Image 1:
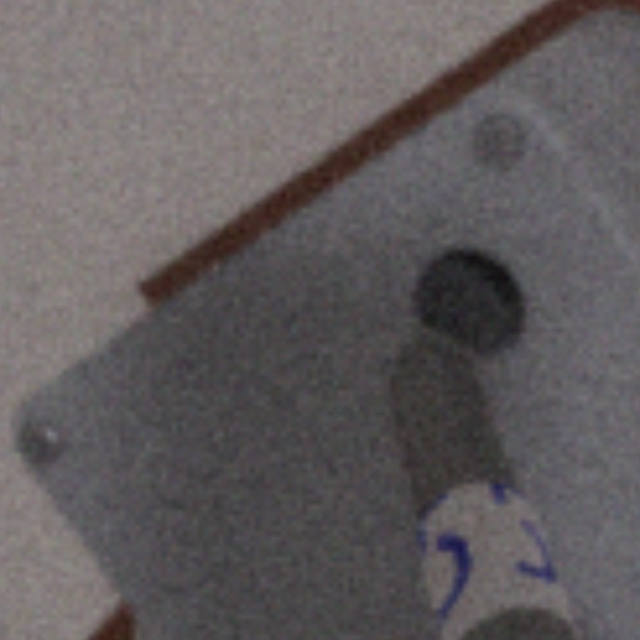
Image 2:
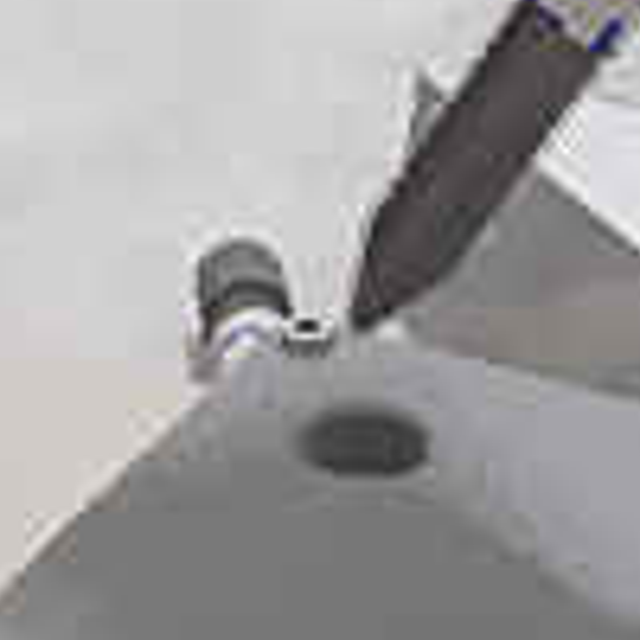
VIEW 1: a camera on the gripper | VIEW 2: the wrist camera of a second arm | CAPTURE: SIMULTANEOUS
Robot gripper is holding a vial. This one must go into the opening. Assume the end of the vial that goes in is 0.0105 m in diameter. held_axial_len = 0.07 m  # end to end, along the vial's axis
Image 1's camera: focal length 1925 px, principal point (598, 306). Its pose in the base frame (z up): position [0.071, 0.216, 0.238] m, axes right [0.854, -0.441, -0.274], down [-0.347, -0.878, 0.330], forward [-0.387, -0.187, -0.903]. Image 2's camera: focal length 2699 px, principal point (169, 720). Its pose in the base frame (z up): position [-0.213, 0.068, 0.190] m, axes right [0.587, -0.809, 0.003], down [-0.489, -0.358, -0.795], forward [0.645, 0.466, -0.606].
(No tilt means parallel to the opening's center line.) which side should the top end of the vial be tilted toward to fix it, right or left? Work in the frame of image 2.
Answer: left
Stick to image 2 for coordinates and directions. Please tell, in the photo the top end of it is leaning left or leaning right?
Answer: right
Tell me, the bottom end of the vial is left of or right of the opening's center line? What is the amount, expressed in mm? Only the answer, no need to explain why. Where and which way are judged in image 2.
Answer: left, 1.7 mm
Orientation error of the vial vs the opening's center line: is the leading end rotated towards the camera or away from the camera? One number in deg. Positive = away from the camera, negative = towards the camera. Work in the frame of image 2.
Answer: -7
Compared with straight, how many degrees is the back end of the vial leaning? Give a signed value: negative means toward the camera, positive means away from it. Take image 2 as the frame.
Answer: +7°
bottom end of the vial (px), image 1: (415, 334)
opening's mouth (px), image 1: (466, 307)
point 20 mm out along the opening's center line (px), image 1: (397, 374)
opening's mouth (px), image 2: (364, 438)
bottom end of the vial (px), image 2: (352, 331)
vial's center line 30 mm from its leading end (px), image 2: (538, 64)
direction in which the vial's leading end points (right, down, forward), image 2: [-0.52, 0.72, 0.46]
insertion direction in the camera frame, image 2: [0.00, 0.80, 0.61]
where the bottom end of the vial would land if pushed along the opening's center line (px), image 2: (347, 437)
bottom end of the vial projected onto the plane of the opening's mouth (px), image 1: (453, 297)
